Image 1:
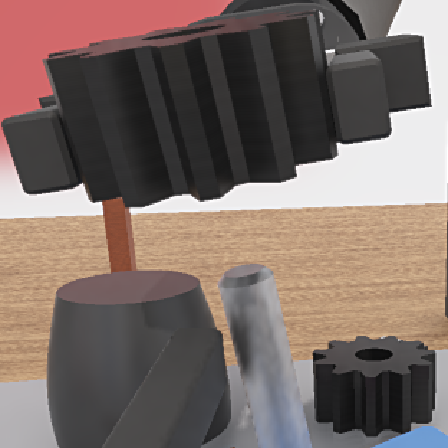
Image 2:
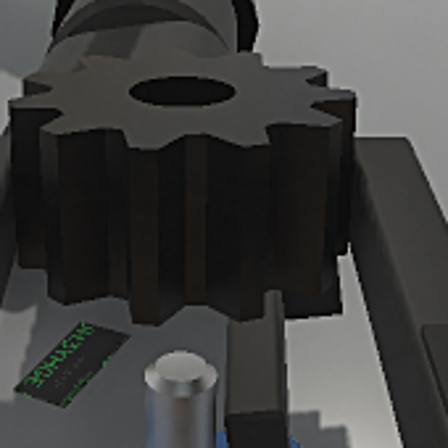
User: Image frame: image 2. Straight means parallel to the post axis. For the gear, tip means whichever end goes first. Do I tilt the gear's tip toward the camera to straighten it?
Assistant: No.
